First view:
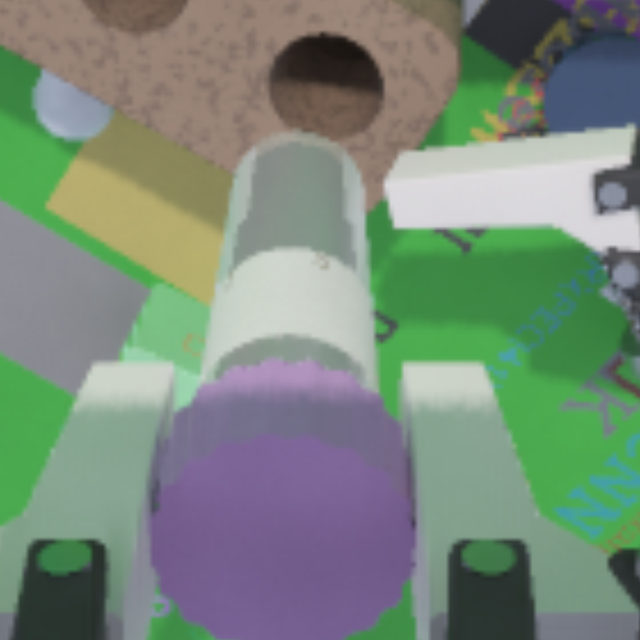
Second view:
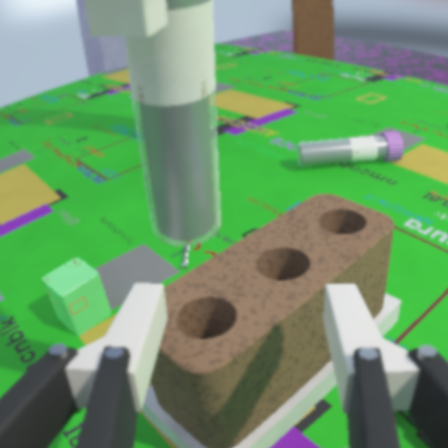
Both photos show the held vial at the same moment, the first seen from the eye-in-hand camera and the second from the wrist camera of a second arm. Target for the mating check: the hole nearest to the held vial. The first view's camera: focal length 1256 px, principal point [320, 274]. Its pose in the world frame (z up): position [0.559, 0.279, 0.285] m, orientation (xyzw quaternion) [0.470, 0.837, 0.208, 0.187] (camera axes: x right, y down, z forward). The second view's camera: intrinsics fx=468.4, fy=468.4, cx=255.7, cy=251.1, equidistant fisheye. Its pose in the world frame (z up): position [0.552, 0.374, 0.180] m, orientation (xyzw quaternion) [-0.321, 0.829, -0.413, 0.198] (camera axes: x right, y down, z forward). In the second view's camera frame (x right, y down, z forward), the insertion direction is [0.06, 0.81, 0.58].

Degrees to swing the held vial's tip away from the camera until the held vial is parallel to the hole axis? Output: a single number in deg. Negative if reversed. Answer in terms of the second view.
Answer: -9
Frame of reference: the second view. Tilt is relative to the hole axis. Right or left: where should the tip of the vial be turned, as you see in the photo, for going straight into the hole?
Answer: right
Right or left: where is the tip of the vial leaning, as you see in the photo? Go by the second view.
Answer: left
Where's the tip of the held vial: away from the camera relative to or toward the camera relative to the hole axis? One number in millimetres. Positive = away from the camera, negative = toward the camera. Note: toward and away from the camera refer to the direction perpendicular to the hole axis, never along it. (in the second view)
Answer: +0.9
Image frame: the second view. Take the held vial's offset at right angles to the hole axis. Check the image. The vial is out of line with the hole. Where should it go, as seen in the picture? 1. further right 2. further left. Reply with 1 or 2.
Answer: 1
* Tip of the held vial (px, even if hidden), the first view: [297, 190]
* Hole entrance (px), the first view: [325, 88]
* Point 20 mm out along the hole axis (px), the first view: [312, 134]
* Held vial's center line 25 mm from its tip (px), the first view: [295, 254]
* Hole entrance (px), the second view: [206, 316]
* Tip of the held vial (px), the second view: [186, 225]
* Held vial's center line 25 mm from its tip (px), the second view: [179, 157]
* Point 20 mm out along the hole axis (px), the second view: [198, 273]
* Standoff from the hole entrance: 38.5 mm
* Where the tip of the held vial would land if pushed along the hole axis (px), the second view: [202, 315]
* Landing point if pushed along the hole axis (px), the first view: [324, 95]
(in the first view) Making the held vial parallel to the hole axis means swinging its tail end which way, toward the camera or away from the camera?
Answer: Away
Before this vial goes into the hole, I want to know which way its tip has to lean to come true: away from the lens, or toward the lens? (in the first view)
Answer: Toward the lens
